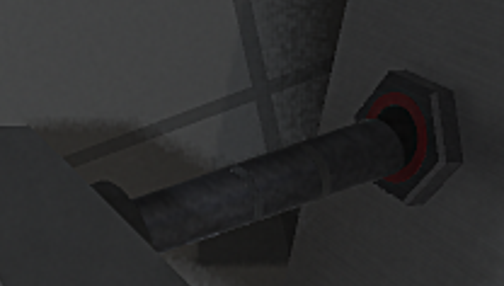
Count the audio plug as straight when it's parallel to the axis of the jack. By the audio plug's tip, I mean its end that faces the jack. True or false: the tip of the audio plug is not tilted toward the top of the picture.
False

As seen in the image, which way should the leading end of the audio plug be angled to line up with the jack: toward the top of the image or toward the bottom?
bottom

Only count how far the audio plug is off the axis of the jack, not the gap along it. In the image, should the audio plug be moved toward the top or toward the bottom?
Top

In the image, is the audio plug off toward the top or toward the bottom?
Bottom
